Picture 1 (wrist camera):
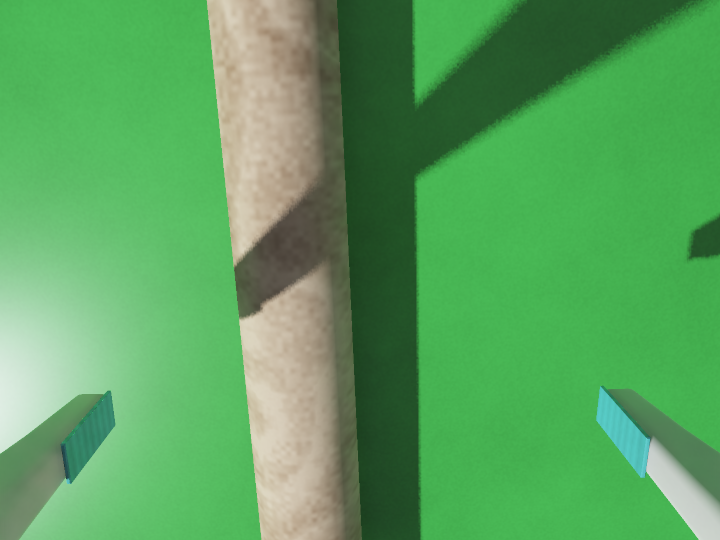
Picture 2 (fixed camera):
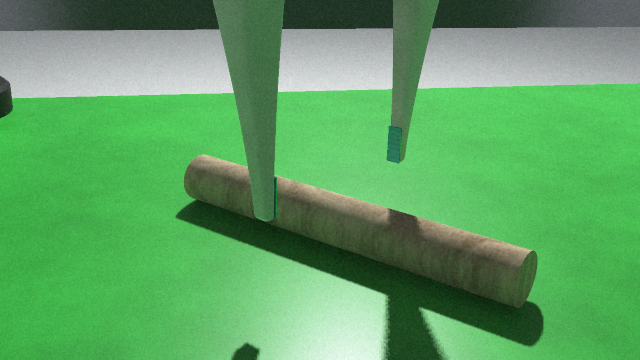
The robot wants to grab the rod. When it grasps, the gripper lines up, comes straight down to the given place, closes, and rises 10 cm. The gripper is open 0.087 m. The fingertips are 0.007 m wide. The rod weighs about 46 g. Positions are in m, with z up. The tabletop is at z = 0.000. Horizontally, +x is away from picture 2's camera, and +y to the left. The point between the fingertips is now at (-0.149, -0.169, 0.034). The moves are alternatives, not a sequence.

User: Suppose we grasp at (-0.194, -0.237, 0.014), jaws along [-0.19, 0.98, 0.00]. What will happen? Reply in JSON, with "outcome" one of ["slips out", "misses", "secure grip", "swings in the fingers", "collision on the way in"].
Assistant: {"outcome": "slips out"}

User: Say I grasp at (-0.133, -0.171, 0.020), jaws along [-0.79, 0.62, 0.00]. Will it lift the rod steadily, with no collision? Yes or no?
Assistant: No

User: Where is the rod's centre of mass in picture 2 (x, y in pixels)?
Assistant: (340, 220)

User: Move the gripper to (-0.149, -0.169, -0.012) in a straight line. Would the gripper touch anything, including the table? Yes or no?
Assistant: Yes

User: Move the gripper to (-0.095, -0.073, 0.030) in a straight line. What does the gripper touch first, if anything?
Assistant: Nothing

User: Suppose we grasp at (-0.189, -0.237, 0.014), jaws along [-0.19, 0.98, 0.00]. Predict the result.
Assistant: It slips out as the fingers close.

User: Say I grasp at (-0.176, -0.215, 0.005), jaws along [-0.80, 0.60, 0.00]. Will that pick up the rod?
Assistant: Yes.

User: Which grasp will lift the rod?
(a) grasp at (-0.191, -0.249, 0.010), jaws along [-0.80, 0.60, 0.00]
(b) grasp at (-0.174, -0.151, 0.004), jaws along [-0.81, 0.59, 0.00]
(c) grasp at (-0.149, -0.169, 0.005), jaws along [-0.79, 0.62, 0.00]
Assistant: (c)

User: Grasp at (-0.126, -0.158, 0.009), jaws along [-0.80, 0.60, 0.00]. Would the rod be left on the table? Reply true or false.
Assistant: false

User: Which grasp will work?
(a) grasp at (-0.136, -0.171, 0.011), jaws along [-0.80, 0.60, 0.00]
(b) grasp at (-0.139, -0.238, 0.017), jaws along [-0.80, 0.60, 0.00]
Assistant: (a)
